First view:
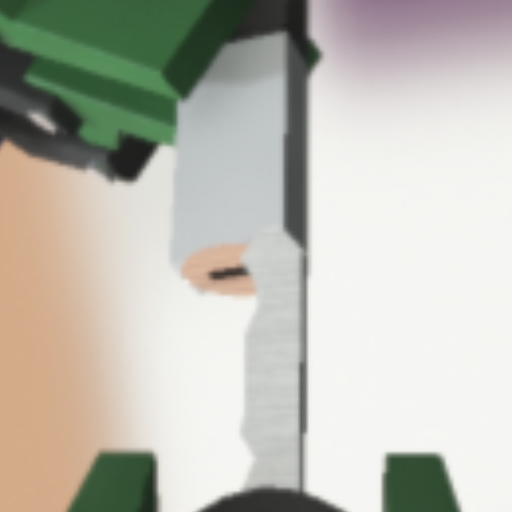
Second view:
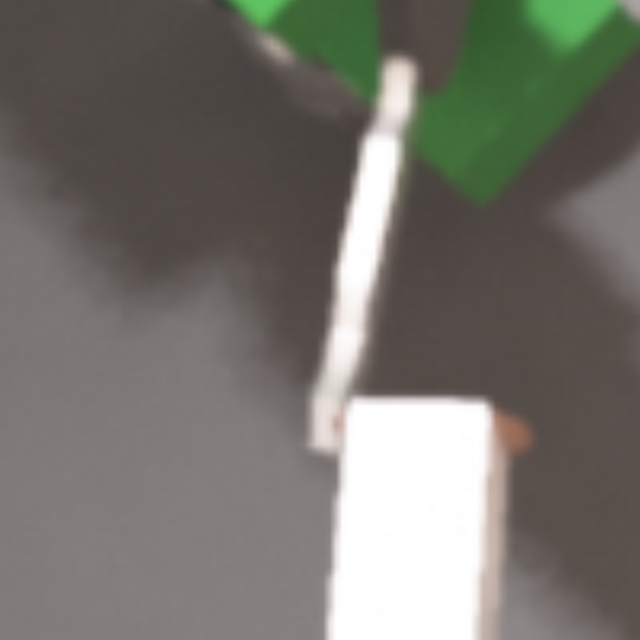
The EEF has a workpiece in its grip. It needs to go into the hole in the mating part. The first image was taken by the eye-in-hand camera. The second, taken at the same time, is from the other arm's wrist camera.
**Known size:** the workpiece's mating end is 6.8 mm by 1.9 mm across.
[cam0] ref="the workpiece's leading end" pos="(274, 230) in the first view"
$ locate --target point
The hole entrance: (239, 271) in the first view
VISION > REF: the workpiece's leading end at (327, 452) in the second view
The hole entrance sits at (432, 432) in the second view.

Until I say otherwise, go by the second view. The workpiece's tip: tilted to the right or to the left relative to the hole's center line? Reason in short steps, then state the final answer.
Tip at (327, 452)
30 mm back along its center line: (412, 42)
If it were straight, that would be at (364, 47)
The difference has a component of 48.5 px to the right
At about 14.18 px/mm, that's 48.5 / 14.18 = 3.4 mm
Its rear end leans asin(3.4 / 30) = 7° that way, so its tip points to the left
Answer: Left
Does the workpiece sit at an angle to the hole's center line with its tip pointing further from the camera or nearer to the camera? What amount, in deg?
Further, 4 deg
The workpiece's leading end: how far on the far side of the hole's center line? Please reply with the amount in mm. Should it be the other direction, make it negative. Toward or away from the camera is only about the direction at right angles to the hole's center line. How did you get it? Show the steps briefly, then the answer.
The second view: tip at (327, 452), hole at (432, 432)
The first view: tip at (274, 230), hole at (239, 271)
Let g be the gap along the axis, d the offset away from the second view's camera, and s the offset to the right in the second view
s ≈ -6.7 mm
In the second view it looks -1.9 mm out along the axis: 0.97 g - 0.26 d - 0.01 s = -1.9
In the first view it looks 3.5 mm across the axis (right is positive): 0.85 d + 0.53 s = 3.5
Solving: g = 0.2 mm, d = 8.3 mm
Answer: 8.3
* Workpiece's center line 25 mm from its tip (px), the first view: (270, 468)
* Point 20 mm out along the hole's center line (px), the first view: (235, 443)
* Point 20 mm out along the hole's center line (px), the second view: (454, 142)
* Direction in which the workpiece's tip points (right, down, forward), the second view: [-0.18, 0.98, -0.08]
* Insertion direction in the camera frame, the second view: [-0.06, 0.99, -0.14]
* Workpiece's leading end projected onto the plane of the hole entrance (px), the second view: (327, 456)
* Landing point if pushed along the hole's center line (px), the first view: (274, 227)
